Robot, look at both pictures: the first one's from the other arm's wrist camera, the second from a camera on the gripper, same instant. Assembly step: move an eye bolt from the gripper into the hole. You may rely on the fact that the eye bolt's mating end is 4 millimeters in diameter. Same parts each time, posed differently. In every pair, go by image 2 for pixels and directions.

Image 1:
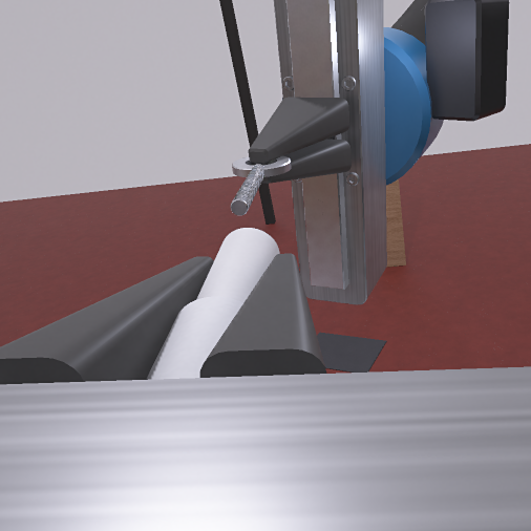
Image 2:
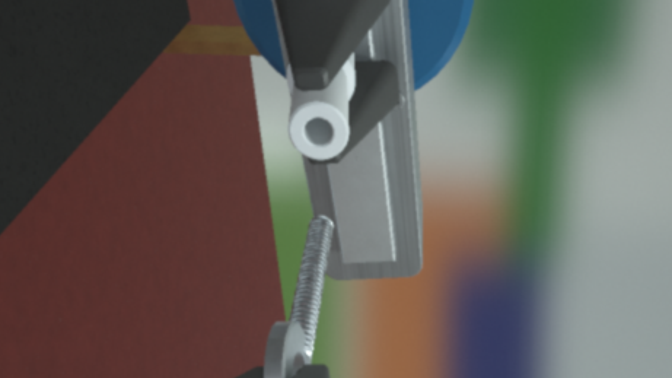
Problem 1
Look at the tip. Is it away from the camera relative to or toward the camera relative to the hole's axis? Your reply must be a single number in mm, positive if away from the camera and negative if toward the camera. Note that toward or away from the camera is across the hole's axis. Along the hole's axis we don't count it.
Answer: 6.2

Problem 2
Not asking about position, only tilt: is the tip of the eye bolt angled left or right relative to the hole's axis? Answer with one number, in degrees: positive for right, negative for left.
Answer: 4.8

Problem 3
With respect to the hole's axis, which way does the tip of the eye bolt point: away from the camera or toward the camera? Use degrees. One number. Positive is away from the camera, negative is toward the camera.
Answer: -2.5

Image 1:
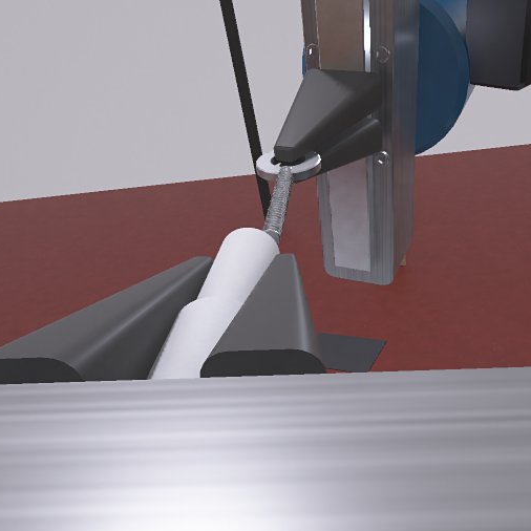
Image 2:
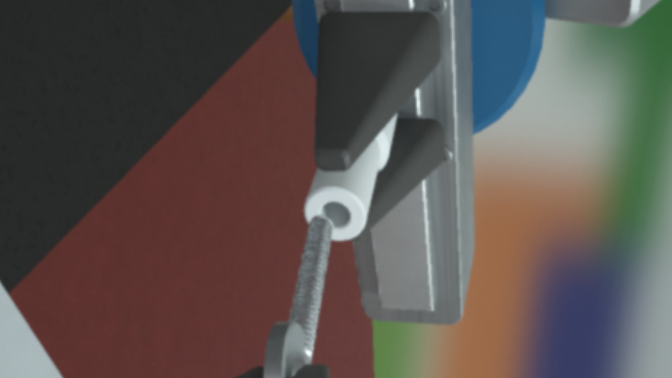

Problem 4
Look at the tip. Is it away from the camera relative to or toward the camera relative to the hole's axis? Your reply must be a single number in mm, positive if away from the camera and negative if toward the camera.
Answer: -2.1

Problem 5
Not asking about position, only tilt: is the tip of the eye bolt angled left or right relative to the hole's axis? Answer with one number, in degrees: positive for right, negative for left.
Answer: -3.5

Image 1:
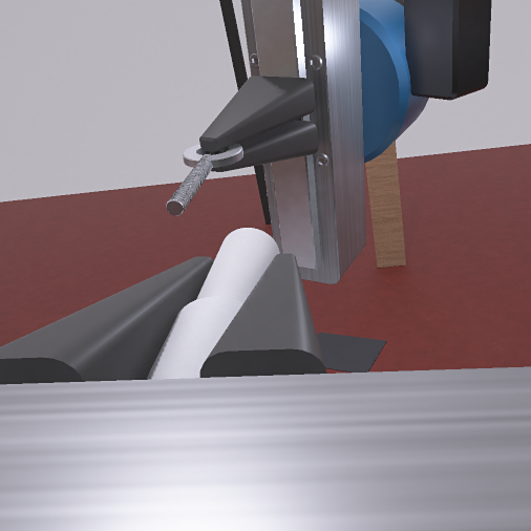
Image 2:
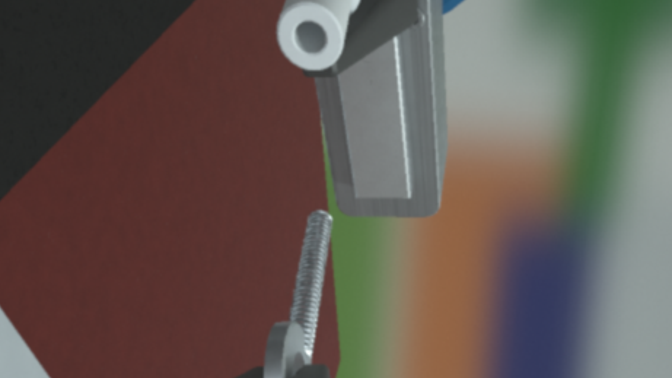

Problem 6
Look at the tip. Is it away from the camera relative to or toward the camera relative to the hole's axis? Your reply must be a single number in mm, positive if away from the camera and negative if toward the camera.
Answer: 19.1

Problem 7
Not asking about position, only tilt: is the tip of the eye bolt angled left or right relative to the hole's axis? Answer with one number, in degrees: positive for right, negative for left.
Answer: 0.0

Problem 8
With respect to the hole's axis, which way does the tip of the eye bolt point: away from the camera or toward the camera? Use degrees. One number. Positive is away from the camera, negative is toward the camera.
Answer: 0.0
